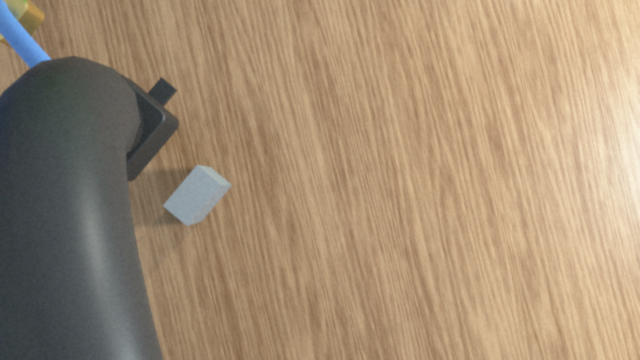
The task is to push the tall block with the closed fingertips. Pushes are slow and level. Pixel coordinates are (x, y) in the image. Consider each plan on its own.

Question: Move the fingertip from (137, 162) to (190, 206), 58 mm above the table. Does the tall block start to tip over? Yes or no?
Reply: Yes

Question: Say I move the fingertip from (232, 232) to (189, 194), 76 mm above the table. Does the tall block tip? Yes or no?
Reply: Yes
